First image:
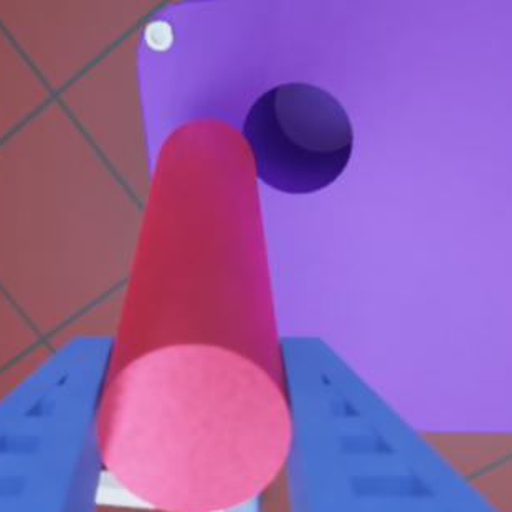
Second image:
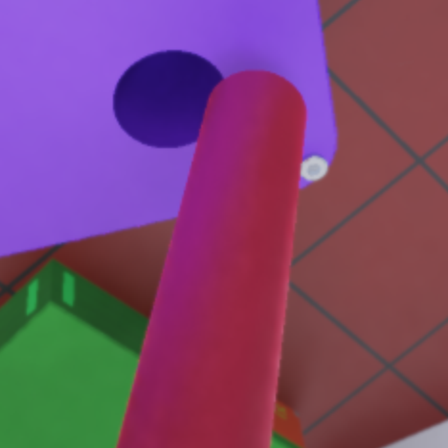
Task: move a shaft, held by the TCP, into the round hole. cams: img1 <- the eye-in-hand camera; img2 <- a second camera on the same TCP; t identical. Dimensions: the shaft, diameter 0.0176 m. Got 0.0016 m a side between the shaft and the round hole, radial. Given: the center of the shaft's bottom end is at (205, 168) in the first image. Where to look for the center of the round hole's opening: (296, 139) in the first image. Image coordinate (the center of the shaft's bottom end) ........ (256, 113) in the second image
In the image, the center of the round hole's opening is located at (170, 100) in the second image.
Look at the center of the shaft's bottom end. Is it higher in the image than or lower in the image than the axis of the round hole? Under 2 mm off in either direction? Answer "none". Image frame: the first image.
Lower
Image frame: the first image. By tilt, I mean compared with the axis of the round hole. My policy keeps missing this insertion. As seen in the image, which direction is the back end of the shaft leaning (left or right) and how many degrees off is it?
Right, 13 degrees
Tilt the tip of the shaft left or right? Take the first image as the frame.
Right
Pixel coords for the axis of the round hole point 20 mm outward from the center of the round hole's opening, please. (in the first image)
(279, 164)
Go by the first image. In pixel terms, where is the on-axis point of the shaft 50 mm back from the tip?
(201, 263)
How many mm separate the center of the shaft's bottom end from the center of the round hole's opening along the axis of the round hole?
12.9 mm
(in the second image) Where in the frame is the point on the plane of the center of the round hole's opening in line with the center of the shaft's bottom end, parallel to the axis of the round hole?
(248, 76)
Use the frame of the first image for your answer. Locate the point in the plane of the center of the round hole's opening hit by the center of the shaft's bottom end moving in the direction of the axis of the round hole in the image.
(221, 152)
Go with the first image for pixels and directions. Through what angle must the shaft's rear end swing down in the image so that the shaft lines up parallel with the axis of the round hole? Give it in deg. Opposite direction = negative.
-1
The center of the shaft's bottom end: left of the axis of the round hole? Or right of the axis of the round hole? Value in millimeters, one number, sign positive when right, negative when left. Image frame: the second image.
14.6
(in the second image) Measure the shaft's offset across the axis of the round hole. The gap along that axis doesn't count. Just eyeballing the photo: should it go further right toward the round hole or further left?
It should go further left.
